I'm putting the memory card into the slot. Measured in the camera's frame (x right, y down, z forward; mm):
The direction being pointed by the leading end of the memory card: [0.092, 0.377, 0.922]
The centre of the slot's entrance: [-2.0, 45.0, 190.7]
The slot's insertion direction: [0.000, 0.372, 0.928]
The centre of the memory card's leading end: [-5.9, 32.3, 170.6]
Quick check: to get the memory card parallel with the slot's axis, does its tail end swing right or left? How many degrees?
Right, 5.3°
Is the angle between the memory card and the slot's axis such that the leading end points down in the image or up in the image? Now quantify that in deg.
Down, 0.4°
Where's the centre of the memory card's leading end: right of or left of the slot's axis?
Left
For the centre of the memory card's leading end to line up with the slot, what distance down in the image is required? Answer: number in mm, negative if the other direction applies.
+4.3
